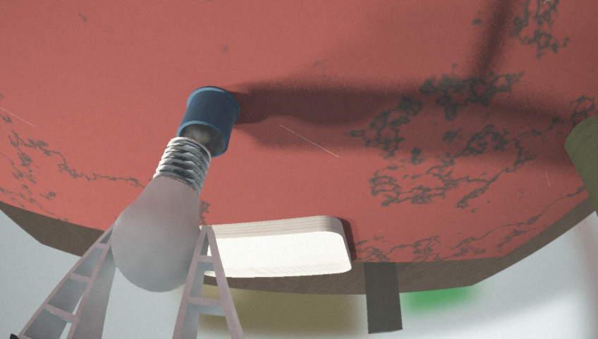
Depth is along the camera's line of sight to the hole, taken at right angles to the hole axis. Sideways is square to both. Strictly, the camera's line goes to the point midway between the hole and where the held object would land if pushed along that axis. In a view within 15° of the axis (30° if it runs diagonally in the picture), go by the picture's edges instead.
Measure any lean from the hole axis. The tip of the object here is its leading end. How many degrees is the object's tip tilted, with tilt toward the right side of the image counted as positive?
3°
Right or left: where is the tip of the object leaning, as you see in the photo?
right
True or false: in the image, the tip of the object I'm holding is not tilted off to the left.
True
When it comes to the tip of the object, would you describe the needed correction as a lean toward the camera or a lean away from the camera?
Away
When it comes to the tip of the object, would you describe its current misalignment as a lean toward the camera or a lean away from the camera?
Toward
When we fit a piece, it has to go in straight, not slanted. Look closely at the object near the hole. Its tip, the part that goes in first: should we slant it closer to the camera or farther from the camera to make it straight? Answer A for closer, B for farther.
B
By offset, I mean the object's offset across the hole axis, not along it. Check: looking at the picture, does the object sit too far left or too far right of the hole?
Too far left
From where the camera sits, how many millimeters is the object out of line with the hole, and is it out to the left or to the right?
4.6 mm, to the left
